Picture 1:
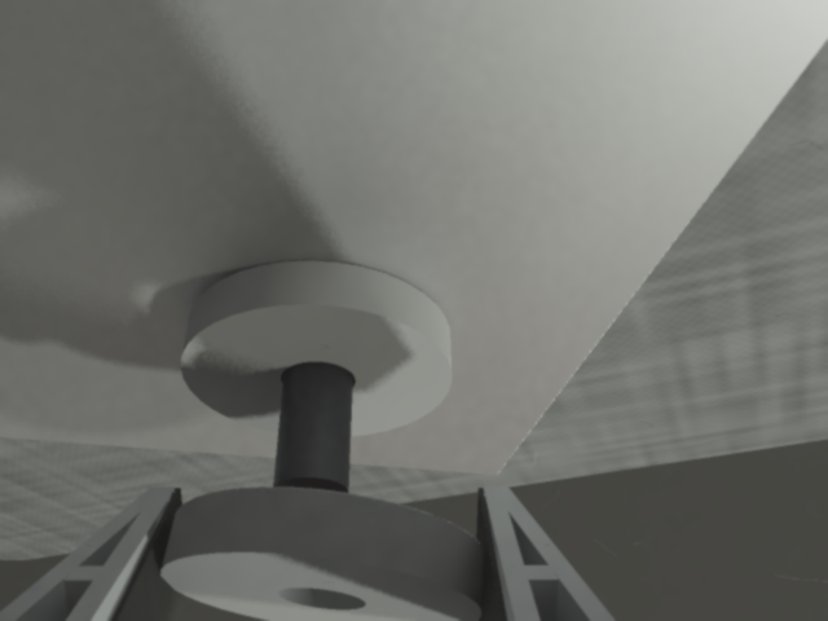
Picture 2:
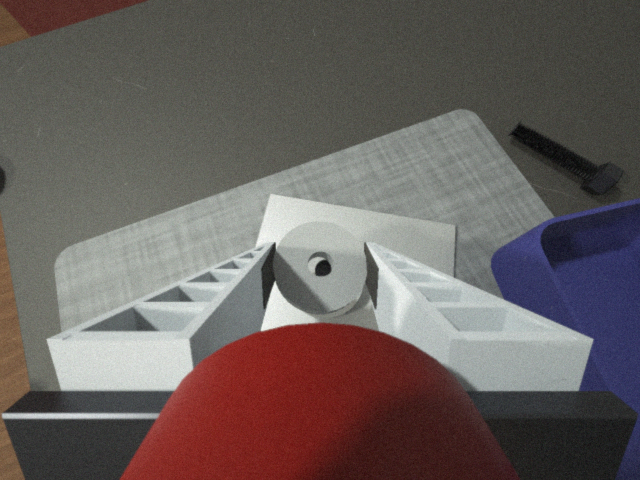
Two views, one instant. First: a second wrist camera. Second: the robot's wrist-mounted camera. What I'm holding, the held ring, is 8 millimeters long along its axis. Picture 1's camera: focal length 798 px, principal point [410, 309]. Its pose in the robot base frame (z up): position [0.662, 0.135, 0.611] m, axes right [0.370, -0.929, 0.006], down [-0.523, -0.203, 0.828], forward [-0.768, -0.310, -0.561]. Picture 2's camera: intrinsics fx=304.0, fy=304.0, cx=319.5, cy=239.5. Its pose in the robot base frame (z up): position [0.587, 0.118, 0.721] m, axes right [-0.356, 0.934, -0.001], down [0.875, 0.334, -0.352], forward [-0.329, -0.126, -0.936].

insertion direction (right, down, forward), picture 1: [-0.01, -0.83, 0.56]
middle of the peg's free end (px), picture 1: [310, 491]
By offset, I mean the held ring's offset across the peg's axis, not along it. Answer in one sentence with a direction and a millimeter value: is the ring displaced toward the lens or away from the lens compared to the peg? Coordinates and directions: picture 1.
It is displaced 2.1 mm toward the lens.
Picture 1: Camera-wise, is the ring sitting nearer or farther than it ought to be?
nearer
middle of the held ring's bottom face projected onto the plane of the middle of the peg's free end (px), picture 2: [319, 273]
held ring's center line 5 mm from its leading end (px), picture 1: [325, 575]
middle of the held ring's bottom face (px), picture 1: [330, 541]
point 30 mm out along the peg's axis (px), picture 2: [327, 251]
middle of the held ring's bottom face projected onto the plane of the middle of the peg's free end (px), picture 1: [333, 487]
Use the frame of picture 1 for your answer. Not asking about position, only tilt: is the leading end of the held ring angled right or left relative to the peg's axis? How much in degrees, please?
right, 6°
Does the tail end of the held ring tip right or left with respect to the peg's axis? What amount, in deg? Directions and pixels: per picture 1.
left, 6°
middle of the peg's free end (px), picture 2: [326, 269]
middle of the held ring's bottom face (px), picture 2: [319, 269]
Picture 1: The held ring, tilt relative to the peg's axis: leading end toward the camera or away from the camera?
toward
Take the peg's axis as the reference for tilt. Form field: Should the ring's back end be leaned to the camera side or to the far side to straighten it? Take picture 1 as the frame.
The back end should be leaned 2° to the camera side.
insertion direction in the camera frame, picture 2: [0.00, 0.35, 0.94]
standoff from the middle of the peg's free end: 8.2 mm
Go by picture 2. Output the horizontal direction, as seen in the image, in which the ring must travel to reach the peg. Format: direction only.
right
